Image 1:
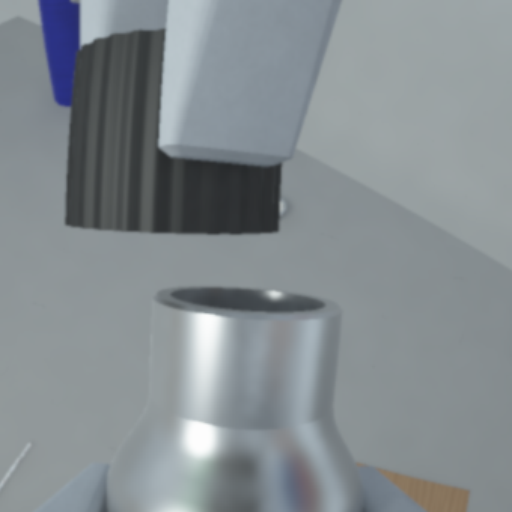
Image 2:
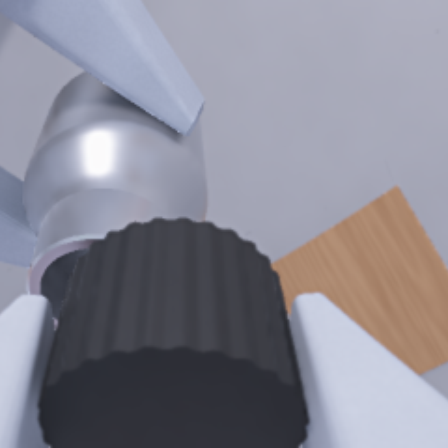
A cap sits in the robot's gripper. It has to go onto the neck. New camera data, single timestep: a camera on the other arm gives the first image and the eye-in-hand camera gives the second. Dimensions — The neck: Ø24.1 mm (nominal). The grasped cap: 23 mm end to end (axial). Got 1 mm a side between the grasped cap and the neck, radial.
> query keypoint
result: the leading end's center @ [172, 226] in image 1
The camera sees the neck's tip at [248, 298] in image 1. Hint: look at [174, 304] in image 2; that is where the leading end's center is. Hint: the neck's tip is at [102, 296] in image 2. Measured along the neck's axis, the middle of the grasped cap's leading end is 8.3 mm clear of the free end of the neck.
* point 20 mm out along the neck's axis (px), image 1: [259, 141]
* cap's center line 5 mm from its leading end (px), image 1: [173, 190]
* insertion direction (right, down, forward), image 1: [-0.07, 1.00, 0.01]
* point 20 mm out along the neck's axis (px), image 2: [91, 396]
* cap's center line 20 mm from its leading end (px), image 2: [172, 415]
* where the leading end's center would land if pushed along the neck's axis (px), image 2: [174, 266]
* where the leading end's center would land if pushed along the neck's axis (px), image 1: [168, 286]
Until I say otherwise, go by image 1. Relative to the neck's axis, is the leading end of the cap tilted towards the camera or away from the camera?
away
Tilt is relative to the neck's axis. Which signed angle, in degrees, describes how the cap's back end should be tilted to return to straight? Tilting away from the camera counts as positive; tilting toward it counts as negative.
+3°
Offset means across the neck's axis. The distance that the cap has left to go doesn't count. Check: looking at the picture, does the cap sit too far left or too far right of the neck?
Too far left
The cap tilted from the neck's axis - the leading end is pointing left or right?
right
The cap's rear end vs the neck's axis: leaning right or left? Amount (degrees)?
left, 2 deg
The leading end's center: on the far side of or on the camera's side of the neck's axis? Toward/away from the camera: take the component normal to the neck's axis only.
far side
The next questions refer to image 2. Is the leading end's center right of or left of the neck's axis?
right
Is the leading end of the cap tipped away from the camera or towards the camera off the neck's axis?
away
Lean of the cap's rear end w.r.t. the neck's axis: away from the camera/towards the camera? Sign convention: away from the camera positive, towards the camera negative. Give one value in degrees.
-3
